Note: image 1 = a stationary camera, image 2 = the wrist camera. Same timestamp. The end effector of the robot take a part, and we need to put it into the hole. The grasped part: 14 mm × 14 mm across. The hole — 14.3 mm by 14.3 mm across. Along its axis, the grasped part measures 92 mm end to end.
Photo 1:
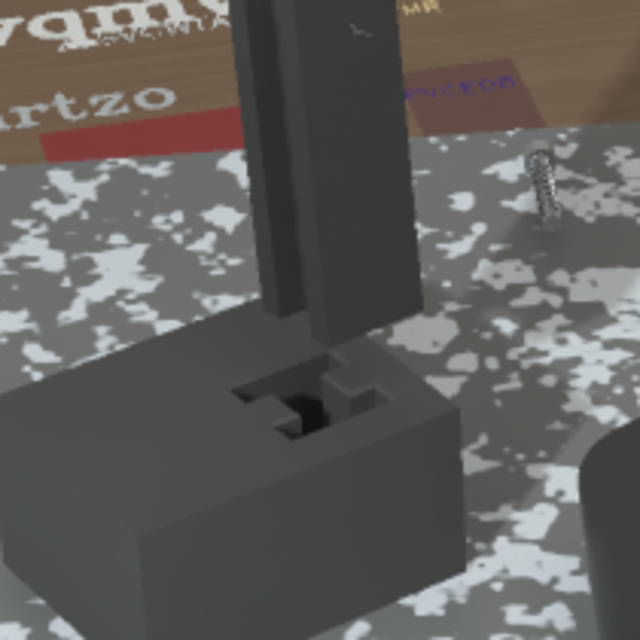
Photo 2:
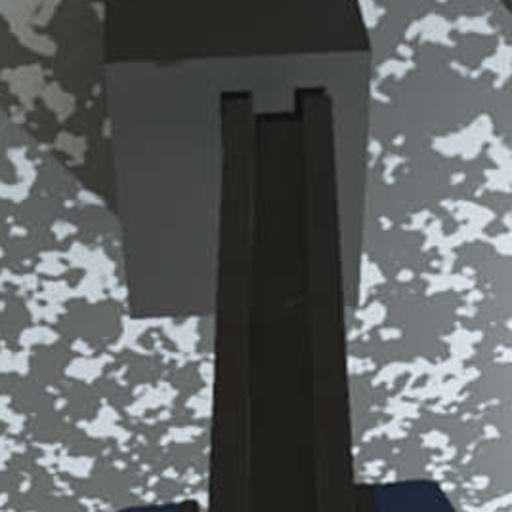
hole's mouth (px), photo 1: (310,392)
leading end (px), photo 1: (343,309)
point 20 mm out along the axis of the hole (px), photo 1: (301,250)
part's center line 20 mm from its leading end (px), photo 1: (327,159)
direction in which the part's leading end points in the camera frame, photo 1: [0.06, 0.83, 0.55]
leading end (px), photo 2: (280,143)
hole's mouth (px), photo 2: (272,135)
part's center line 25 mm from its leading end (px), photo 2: (281,256)
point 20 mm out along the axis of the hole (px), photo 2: (285,219)
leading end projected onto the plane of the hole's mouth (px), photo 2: (274,103)
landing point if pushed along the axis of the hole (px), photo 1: (347,379)

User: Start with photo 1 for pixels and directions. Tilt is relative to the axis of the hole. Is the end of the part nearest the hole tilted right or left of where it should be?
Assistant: right

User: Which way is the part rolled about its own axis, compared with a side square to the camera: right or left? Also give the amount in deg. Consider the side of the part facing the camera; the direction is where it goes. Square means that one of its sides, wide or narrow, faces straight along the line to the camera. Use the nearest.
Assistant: 33° right

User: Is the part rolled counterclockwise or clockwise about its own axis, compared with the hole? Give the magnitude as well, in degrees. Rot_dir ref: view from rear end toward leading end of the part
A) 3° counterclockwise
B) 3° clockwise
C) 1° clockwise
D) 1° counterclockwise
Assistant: A

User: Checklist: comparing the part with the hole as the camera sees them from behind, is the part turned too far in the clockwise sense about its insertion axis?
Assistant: No

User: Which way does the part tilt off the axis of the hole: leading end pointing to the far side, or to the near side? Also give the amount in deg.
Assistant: 4° to the near side

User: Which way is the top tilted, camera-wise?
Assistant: Away from the camera.
